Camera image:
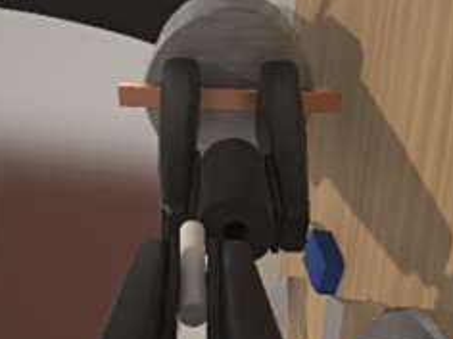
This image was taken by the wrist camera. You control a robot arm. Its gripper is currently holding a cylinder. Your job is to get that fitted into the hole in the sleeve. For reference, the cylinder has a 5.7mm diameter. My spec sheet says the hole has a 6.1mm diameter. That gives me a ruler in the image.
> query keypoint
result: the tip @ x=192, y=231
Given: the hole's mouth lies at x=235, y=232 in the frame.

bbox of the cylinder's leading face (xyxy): [180, 220, 204, 241]
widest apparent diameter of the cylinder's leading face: 24 px
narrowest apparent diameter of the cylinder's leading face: 20 px
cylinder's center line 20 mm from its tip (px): x=192, y=281
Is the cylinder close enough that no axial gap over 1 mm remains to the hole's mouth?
yes
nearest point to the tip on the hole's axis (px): x=235, y=233
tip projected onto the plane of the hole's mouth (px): x=192, y=230
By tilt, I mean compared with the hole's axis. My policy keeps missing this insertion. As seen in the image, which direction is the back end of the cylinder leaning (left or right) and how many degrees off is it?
Right, 3 degrees
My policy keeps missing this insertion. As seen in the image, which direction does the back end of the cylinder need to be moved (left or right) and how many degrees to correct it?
Left, 3 degrees
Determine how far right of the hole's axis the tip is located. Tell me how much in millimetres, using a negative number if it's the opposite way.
-10.2
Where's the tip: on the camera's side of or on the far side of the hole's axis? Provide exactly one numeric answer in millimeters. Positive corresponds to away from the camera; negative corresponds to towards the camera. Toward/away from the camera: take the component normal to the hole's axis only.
-0.3
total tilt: 3 degrees
